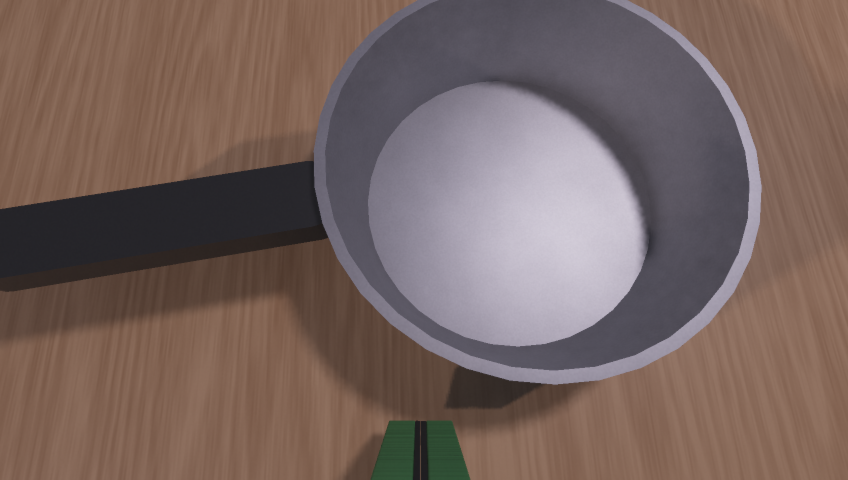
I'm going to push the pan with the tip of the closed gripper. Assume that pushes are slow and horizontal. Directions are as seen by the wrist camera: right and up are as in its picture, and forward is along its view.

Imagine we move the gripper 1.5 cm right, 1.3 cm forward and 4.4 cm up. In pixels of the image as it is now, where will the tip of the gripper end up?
(463, 297)

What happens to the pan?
It slides along with almost no turn.
